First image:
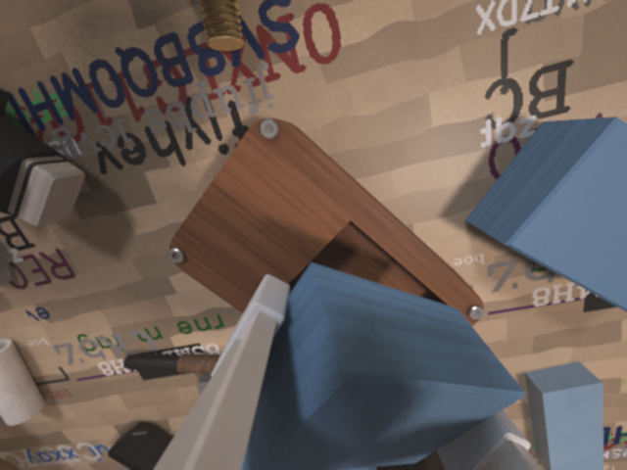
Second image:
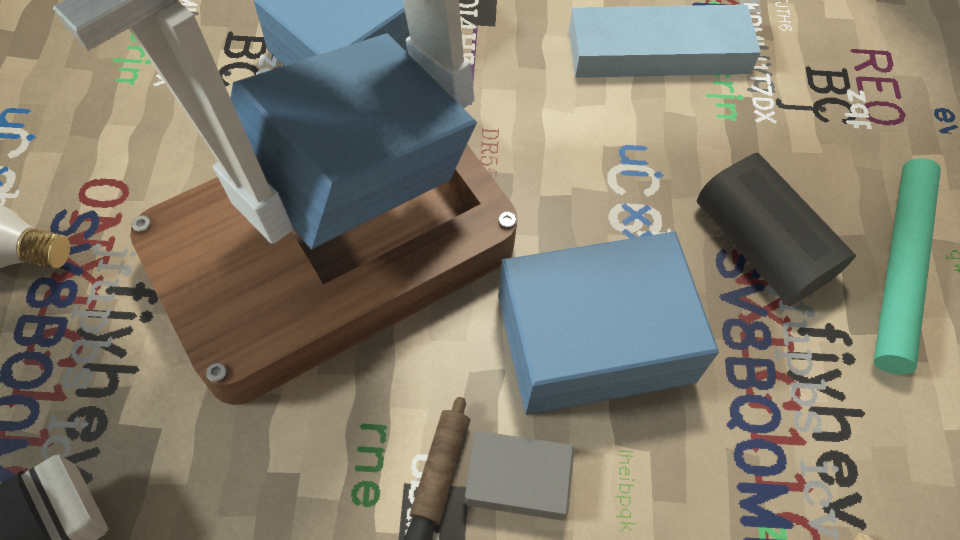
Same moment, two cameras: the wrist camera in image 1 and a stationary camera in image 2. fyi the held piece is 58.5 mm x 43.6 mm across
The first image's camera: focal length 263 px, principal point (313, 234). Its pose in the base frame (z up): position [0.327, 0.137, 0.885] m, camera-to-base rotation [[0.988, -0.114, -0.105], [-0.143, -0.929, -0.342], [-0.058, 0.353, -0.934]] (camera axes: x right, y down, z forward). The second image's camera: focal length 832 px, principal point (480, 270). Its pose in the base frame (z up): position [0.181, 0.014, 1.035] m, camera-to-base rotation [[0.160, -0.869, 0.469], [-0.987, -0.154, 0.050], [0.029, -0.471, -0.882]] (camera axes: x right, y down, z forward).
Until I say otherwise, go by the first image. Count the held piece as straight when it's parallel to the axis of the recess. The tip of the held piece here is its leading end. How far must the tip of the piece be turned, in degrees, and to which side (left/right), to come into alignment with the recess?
11 degrees, right
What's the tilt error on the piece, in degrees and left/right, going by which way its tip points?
11° left
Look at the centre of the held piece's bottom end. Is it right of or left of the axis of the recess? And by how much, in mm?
5.8 mm left
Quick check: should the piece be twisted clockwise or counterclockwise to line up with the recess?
clockwise
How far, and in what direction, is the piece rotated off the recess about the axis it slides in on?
11 degrees counterclockwise
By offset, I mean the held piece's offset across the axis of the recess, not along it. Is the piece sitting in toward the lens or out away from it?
in
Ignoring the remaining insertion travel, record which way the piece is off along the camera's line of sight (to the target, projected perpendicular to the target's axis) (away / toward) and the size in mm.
Toward, 7.0 mm
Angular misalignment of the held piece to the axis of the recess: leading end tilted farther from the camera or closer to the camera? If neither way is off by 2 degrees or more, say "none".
Closer
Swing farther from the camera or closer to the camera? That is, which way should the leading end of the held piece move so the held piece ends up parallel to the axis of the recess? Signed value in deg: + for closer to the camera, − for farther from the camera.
-17
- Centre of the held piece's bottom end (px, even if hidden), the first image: (353, 331)
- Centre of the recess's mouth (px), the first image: (365, 305)
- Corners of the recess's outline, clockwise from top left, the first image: (350, 220), (457, 313), (377, 373), (275, 297)
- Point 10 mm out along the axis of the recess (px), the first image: (368, 321)
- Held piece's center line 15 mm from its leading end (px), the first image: (370, 377)
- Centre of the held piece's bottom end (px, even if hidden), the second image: (341, 167)
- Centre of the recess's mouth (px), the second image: (372, 194)
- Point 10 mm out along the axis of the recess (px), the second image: (369, 177)
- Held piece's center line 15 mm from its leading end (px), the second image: (351, 134)
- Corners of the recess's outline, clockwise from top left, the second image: (263, 184), (415, 113), (481, 203), (323, 284)
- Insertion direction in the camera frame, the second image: [-0.03, 0.47, 0.88]
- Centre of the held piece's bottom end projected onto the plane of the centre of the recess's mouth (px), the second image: (348, 206)
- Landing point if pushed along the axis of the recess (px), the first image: (349, 293)
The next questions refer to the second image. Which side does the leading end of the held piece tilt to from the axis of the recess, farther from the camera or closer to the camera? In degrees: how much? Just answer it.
6 degrees closer
